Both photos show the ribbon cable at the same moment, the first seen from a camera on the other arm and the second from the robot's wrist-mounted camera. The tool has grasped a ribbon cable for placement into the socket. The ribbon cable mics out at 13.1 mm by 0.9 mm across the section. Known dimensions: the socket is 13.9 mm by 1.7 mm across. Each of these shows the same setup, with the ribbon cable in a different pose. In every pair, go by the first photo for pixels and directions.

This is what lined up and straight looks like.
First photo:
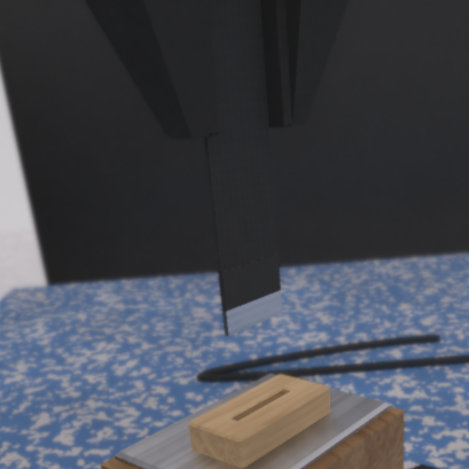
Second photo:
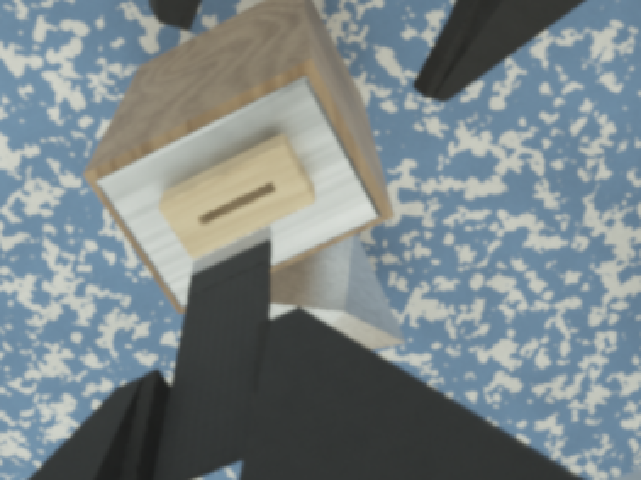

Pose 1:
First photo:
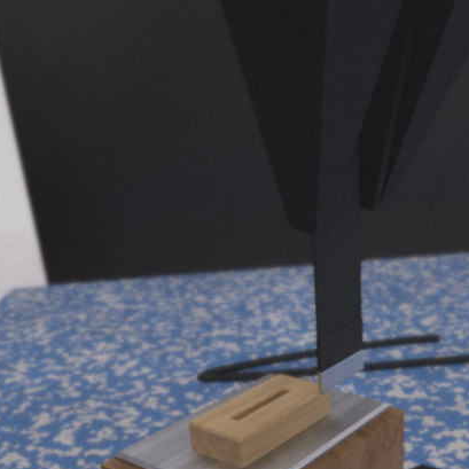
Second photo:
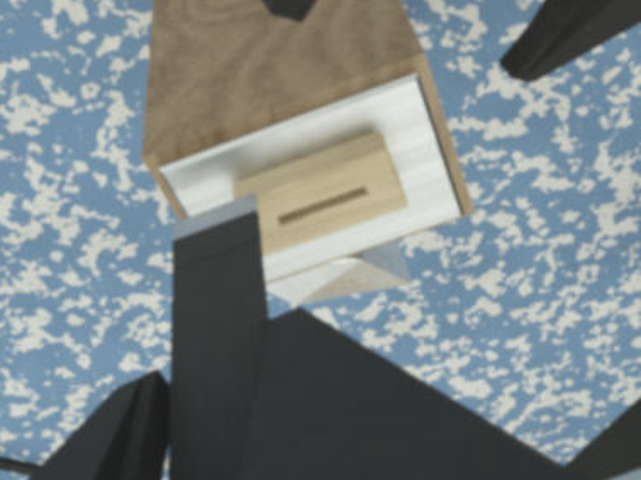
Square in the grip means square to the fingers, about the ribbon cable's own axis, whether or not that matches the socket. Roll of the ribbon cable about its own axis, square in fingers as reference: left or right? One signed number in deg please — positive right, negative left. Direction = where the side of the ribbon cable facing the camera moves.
-5
